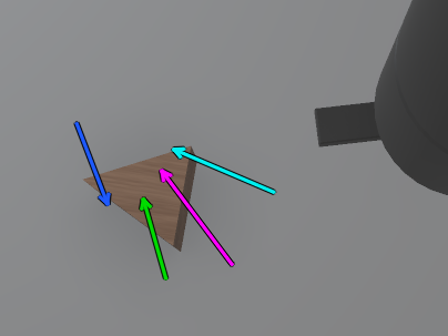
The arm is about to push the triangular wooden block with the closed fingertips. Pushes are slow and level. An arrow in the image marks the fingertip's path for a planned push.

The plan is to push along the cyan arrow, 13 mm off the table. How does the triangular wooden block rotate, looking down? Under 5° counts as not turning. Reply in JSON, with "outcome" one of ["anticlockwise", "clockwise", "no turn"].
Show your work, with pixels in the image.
The push goes from (273, 192) to (174, 149).
In the image, it goes mostly left.
The center of mass is at (153, 195).
The push's line passes above the center of mass.
Pushing left, above the center of mass, turns it counterclockwise.
Answer: {"outcome": "anticlockwise"}
